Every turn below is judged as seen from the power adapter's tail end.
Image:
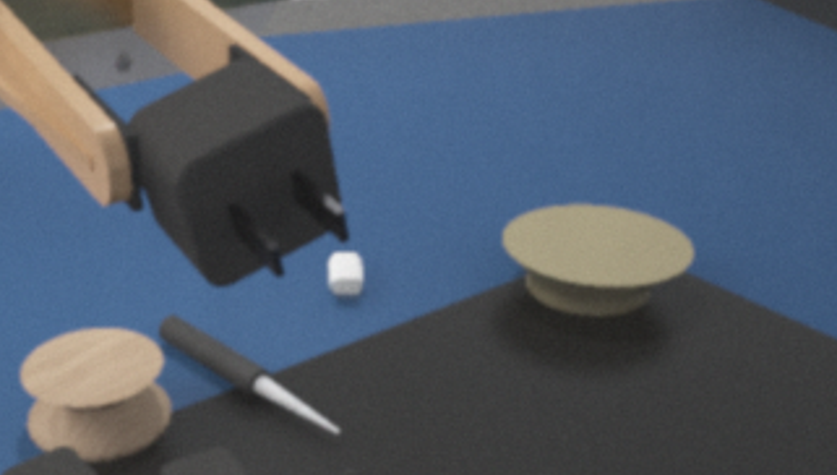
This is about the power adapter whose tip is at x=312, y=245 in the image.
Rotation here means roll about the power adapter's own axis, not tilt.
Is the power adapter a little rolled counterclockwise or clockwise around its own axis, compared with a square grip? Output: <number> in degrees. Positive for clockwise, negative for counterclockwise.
15
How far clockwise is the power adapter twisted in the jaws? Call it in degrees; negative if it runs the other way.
15
